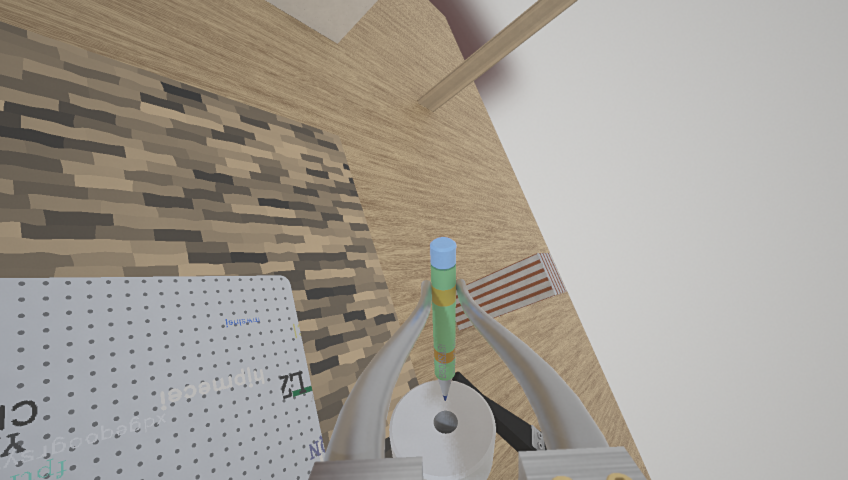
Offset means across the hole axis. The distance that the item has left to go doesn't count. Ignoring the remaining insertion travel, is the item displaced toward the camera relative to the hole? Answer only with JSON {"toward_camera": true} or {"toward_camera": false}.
{"toward_camera": true}
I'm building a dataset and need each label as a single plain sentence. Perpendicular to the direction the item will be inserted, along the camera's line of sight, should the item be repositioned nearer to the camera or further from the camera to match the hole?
It should be repositioned further from the camera.
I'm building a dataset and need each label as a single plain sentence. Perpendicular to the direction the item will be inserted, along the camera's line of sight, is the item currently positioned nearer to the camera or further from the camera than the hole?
It is positioned nearer to the camera.
